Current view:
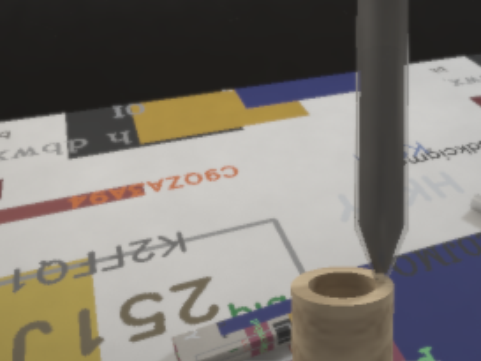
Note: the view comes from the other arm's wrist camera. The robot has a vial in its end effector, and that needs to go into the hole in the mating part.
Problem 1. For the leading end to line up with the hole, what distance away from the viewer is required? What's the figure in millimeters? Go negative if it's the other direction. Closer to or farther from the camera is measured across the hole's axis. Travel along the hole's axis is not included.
-1.2
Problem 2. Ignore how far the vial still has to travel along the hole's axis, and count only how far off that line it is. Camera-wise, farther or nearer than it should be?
Farther
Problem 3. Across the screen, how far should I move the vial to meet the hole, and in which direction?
6.1 mm to the left
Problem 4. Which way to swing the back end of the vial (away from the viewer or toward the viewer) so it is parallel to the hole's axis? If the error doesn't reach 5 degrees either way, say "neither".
Toward
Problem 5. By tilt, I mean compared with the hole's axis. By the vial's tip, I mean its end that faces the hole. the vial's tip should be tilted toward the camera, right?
no
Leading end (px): (380, 278)
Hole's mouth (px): (342, 284)
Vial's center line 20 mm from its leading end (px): (381, 156)
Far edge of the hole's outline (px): (343, 271)
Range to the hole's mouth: 9.2 cm
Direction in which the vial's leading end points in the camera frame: [-0.02, 0.98, -0.19]
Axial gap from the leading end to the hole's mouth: 0.5 mm
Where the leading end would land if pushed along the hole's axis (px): (380, 282)
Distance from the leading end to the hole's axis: 6.3 mm
